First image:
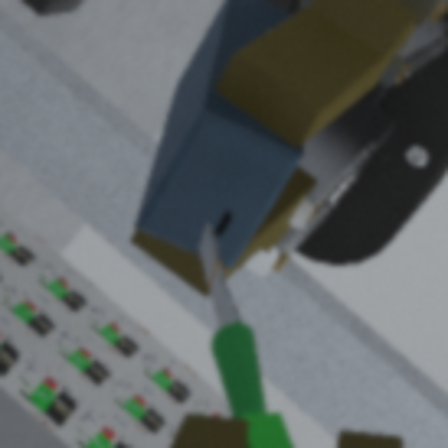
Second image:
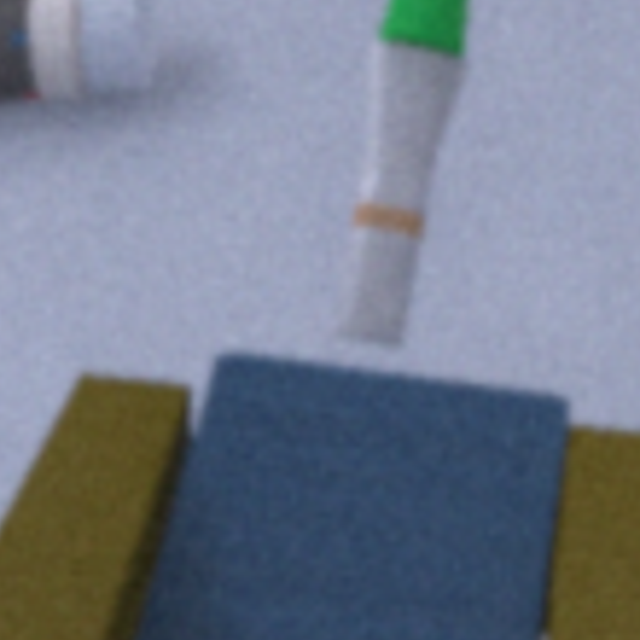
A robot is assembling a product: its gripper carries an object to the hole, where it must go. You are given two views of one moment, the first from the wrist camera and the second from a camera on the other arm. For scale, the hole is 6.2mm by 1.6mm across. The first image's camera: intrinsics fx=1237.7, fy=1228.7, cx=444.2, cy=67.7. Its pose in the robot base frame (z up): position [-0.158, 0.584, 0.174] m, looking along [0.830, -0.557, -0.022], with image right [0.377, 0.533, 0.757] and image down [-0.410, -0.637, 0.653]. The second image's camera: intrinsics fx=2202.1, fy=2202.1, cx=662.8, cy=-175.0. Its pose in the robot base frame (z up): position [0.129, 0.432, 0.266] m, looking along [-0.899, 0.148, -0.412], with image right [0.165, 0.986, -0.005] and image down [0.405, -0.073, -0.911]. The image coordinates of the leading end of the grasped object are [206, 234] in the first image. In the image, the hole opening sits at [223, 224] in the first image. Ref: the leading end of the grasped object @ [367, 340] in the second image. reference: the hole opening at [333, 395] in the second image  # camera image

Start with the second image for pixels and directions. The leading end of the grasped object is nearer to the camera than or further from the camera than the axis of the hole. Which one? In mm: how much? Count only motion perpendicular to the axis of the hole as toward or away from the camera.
3 mm further
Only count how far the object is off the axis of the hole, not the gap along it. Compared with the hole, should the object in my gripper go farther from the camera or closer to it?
It should go closer to the camera.
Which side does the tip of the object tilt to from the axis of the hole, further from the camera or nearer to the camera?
Further
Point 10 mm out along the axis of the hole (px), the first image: [217, 258]
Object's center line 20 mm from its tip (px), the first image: [227, 320]
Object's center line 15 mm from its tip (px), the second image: [400, 160]
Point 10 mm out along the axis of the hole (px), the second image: [359, 283]
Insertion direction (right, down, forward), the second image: [-0.10, 0.70, -0.70]
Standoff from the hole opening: 7 mm
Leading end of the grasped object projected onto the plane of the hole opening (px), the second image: [350, 417]
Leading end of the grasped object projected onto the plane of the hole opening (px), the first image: [211, 212]
